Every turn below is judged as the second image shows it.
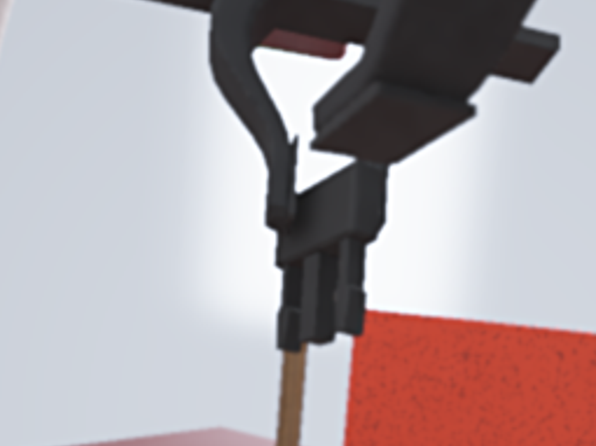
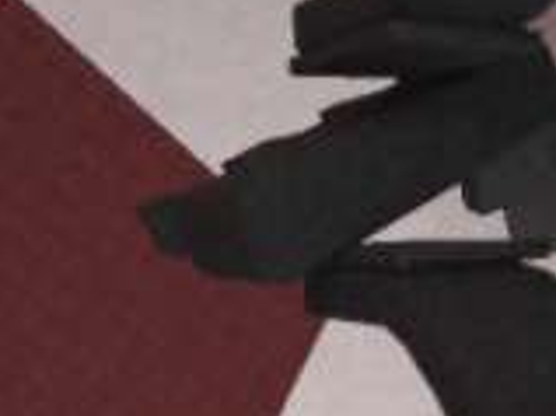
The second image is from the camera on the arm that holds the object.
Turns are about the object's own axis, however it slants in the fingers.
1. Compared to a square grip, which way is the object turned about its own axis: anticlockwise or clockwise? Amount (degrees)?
anticlockwise, 26 degrees

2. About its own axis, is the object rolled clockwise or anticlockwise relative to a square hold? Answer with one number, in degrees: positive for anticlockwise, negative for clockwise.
+26
